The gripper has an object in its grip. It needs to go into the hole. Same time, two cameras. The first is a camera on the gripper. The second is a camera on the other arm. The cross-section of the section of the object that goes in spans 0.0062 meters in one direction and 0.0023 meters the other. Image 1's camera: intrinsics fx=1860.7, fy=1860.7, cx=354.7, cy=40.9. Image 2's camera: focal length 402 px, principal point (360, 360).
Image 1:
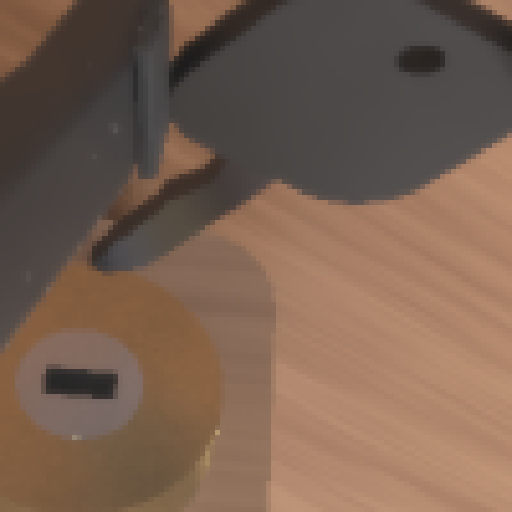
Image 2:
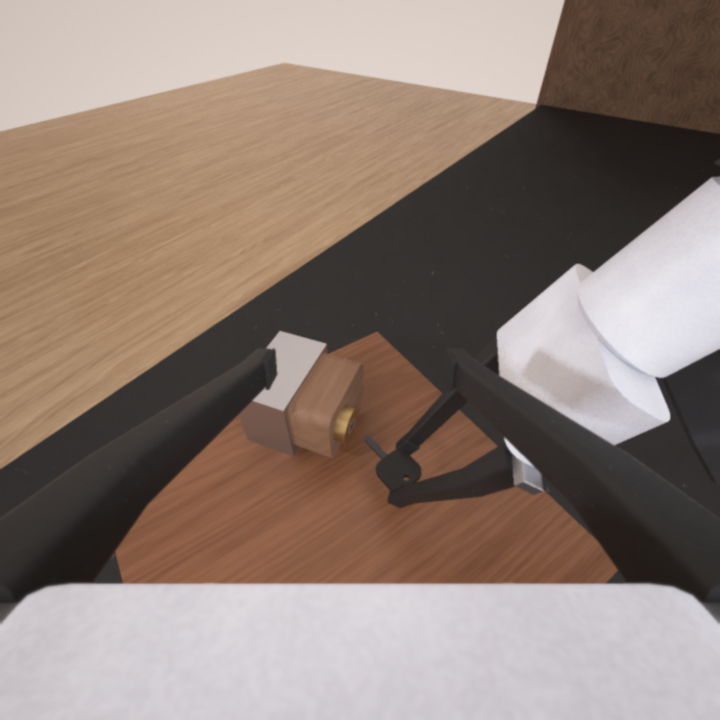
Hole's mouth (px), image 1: (80, 383)
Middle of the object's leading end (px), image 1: (98, 260)
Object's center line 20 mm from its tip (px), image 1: (232, 170)
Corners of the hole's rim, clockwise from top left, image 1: (45, 365), (117, 372), (115, 400), (42, 393)
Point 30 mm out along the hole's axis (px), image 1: (106, 196)
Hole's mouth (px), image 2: (351, 425)
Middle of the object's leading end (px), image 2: (365, 435)
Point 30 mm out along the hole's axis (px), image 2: (391, 438)
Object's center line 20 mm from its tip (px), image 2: (383, 454)
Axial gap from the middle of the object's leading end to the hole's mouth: 10.9 mm
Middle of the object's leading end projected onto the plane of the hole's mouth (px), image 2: (351, 431)
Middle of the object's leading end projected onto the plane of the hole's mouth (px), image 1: (89, 323)
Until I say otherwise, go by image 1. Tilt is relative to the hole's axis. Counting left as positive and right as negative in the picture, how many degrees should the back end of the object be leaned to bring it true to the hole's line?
31.5°
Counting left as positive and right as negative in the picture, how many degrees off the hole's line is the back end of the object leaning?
-31.5°
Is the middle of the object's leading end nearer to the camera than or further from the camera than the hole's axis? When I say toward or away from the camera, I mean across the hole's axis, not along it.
Further
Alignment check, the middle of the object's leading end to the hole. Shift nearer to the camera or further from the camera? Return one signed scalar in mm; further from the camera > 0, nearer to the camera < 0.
-6.8
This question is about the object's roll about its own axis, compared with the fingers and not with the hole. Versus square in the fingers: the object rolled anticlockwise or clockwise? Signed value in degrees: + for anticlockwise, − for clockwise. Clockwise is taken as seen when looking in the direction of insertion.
2.0
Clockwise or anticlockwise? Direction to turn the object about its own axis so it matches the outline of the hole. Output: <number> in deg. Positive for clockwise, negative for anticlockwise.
3.7
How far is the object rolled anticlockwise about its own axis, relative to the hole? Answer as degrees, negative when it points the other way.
3.7
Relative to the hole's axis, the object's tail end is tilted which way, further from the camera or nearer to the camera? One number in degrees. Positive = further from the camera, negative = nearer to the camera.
-2.3
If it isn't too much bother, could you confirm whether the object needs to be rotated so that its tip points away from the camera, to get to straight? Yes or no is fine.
No
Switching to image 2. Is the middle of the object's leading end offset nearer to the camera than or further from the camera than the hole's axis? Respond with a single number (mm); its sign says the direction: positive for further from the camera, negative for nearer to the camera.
5.6
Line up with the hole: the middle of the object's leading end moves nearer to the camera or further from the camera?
Nearer
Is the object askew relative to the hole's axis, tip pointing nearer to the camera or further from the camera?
Further
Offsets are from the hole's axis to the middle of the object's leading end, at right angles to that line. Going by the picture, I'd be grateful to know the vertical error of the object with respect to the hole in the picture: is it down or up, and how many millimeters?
Down, 3.8 mm
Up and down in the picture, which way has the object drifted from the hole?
Down
